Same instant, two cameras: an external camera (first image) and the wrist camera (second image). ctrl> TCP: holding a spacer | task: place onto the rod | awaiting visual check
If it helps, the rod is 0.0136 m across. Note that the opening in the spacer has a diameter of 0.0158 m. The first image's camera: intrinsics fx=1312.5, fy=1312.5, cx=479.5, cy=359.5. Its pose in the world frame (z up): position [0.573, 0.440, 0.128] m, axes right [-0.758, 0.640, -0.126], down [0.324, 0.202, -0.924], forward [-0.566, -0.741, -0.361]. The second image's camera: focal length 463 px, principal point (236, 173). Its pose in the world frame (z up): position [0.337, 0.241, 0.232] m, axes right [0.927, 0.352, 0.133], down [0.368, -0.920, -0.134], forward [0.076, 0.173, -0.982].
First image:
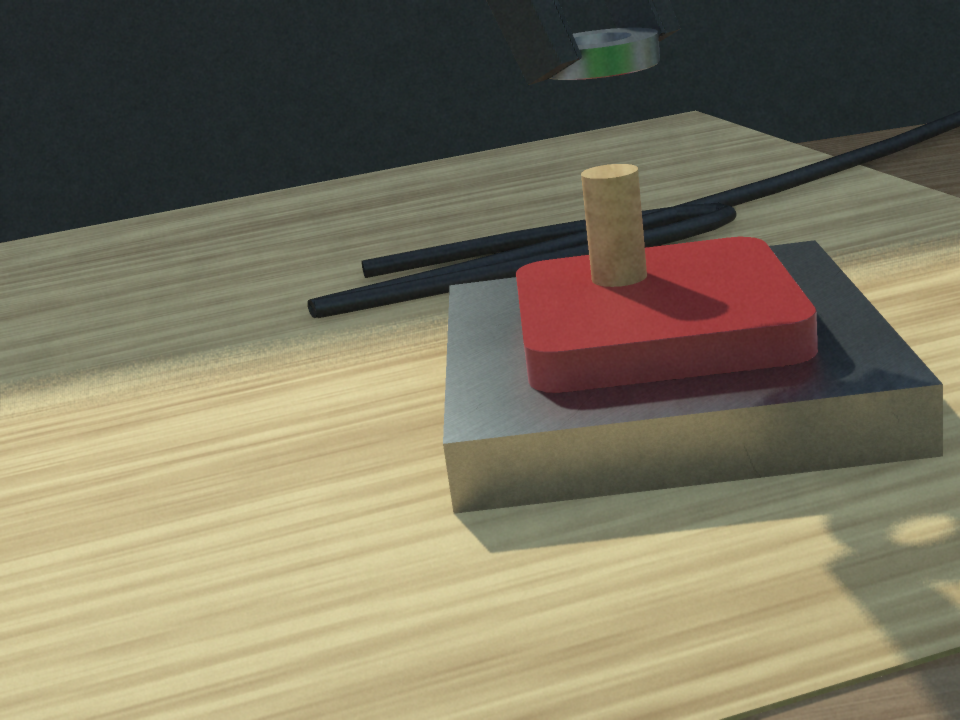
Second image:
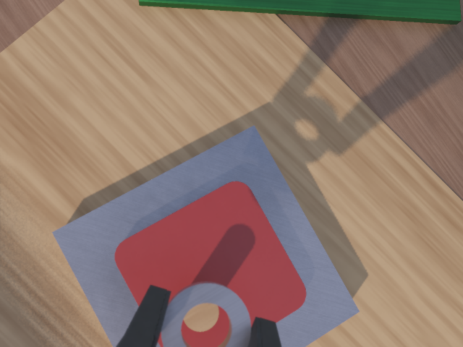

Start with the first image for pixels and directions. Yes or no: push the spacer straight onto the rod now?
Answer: Yes. It's lined up and straight, so guide it straight on.
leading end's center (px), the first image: (599, 67)
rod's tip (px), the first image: (609, 171)
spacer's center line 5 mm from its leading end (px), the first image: (597, 45)
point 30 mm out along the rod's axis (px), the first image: (597, 44)
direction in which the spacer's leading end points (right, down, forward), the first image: [0.13, 0.92, 0.36]
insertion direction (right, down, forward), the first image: [0.13, 0.92, 0.36]
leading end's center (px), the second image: (205, 325)
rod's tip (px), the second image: (200, 312)
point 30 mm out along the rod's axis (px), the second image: (206, 328)
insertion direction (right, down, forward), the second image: [-0.13, 0.13, 0.98]
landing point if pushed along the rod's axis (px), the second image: (200, 312)
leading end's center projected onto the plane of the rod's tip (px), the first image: (609, 171)
